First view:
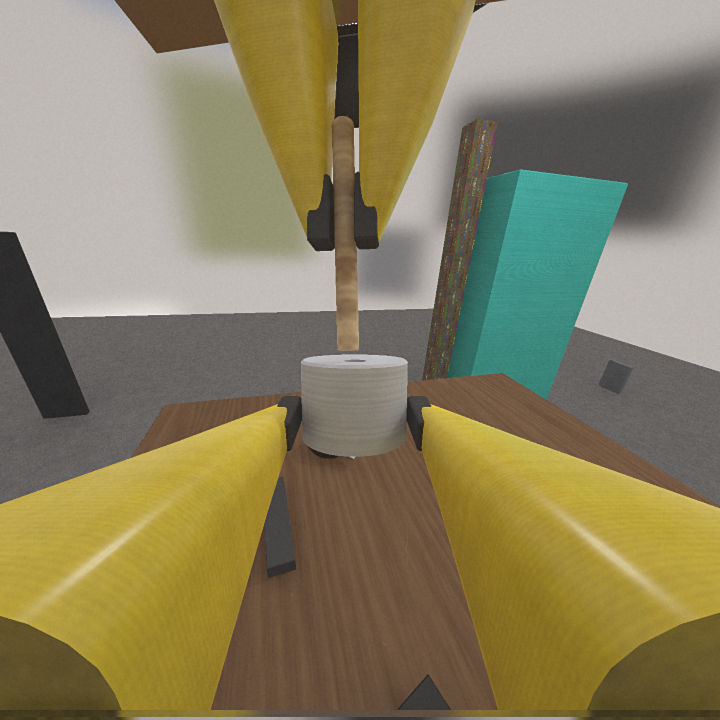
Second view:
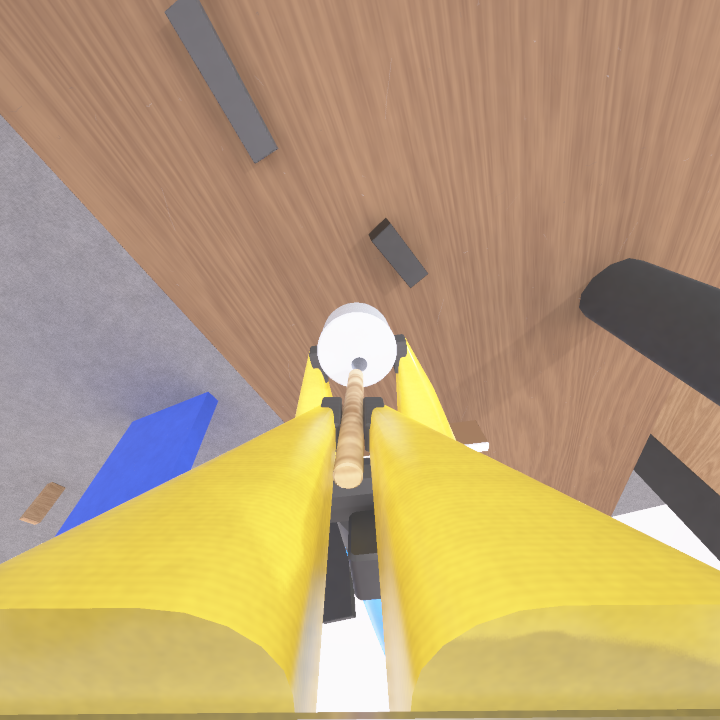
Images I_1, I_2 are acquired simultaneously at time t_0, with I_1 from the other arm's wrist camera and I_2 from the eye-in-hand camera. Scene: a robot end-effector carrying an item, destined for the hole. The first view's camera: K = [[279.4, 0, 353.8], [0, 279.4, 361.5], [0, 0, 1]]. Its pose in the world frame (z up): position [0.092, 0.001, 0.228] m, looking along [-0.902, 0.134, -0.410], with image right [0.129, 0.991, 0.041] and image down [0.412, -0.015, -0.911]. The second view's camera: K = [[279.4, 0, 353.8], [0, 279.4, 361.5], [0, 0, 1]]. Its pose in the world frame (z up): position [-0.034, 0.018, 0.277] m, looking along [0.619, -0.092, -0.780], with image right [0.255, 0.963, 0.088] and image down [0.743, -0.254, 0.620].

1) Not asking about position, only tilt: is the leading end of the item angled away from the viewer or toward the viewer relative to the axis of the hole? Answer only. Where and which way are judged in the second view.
Away
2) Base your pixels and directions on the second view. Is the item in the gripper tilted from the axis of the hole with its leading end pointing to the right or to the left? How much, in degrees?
Right, 2 degrees
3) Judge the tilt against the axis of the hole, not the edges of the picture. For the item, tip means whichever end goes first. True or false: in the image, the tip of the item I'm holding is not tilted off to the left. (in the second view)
True
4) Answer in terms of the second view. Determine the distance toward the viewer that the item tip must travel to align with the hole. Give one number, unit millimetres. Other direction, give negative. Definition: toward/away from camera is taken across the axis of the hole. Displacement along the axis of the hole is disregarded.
3.0
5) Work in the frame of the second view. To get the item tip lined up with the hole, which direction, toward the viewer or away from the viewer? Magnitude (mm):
Toward, 3.0 mm
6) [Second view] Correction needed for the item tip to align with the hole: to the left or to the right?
Right
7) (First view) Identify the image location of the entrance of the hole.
(355, 360)
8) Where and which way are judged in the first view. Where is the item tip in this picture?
(348, 350)
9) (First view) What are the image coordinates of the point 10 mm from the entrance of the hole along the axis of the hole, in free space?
(355, 320)
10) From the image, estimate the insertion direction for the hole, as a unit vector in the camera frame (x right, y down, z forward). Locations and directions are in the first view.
[0.00, 0.99, 0.11]
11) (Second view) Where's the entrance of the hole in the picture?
(359, 364)
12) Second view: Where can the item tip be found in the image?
(356, 375)
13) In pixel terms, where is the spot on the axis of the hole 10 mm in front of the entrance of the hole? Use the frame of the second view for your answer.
(360, 376)
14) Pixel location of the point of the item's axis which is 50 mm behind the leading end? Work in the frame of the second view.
(348, 464)
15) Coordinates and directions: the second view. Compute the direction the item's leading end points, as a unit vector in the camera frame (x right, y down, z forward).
[0.03, -0.27, 0.96]
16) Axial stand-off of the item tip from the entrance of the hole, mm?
2.8 mm
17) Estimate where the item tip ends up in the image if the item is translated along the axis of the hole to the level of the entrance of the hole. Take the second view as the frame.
(355, 372)
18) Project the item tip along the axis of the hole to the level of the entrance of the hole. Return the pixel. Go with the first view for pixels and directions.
(348, 362)
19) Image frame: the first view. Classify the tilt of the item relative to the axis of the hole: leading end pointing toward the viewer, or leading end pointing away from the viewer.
Toward
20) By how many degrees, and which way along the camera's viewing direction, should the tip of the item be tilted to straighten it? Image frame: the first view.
6° away from the camera
